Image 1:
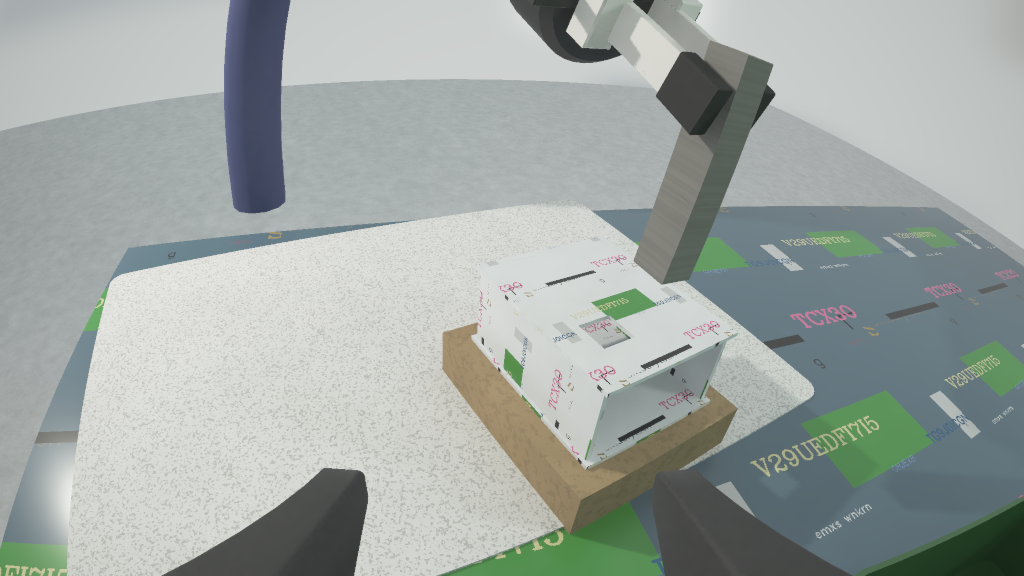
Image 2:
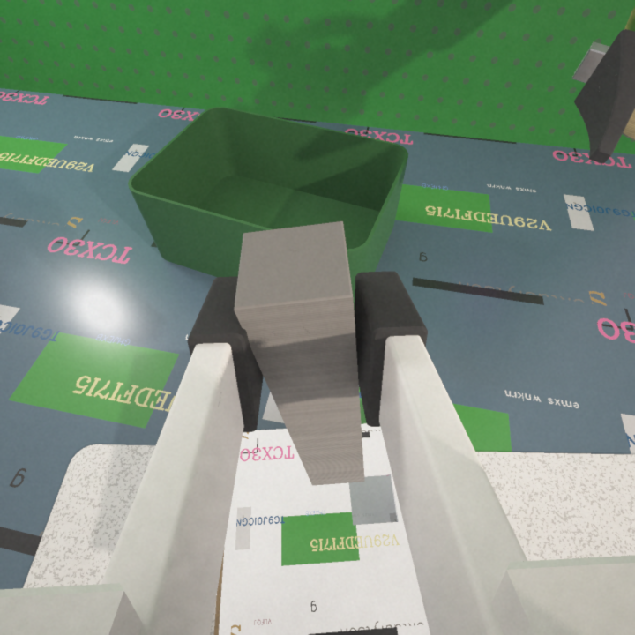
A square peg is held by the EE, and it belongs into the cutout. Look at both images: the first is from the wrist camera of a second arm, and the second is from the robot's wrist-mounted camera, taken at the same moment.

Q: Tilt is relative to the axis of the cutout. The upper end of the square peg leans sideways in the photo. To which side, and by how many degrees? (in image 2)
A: Left, 7°

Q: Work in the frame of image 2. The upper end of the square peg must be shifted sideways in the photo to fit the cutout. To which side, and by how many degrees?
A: Right, 7°

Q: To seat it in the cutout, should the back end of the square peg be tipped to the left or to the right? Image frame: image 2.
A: right

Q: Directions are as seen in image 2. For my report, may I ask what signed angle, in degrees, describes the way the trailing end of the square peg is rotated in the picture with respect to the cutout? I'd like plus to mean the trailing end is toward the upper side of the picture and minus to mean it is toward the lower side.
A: +4°

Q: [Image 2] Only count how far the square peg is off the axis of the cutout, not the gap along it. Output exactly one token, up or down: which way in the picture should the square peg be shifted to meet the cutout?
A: down

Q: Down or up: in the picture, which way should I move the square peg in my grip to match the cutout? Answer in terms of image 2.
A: down

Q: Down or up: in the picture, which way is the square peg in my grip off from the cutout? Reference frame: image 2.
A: up

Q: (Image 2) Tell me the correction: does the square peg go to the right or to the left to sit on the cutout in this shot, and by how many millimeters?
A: To the right, 17.2 millimeters

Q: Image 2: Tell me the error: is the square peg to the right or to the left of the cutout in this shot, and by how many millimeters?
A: To the left, 17.2 millimeters
